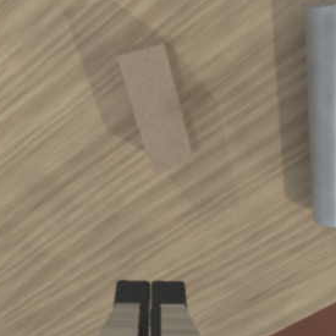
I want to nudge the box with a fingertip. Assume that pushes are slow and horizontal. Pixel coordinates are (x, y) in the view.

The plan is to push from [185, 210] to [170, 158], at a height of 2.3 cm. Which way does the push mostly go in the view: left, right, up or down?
up

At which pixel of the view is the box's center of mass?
[157, 106]

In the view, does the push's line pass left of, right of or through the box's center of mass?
Through it

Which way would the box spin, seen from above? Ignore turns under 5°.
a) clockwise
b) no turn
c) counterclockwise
b
